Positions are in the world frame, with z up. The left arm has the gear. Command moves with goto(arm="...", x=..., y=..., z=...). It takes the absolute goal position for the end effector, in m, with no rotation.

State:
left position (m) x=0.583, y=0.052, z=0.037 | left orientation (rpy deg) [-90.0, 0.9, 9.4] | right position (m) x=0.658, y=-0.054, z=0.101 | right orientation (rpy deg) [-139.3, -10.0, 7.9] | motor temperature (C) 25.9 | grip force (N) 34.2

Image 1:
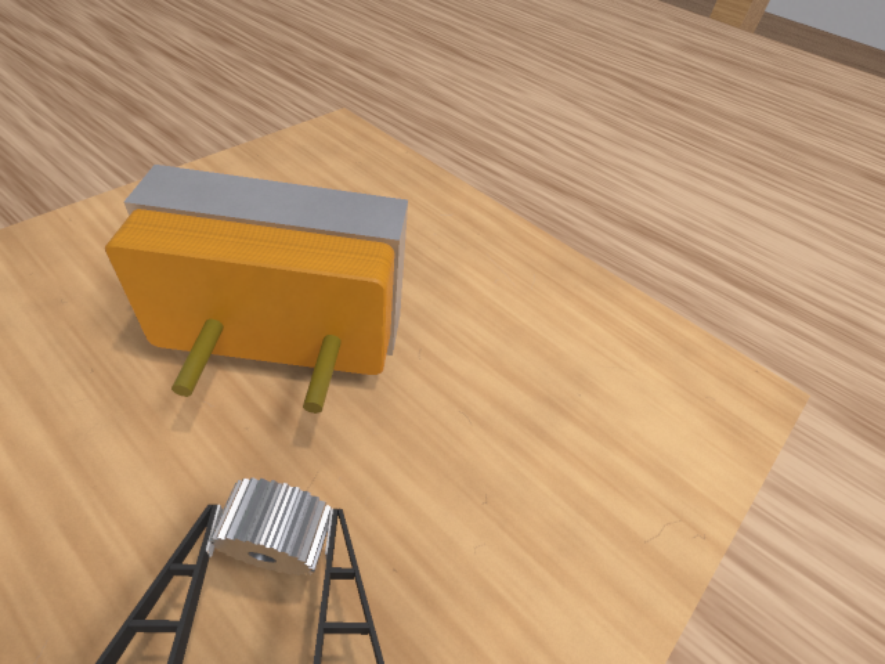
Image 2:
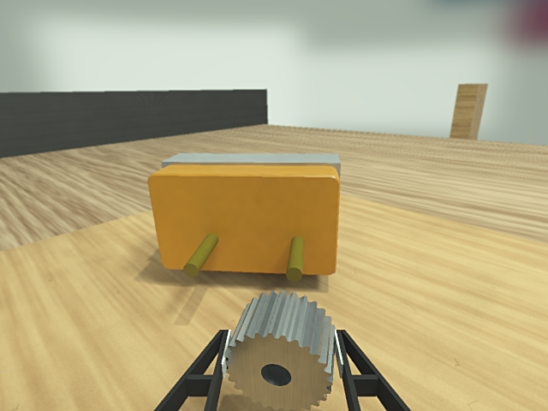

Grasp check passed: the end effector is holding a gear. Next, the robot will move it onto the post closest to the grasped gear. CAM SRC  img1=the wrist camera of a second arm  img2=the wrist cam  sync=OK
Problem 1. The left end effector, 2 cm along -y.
goto(arm="left", x=0.583, y=0.032, z=0.037)
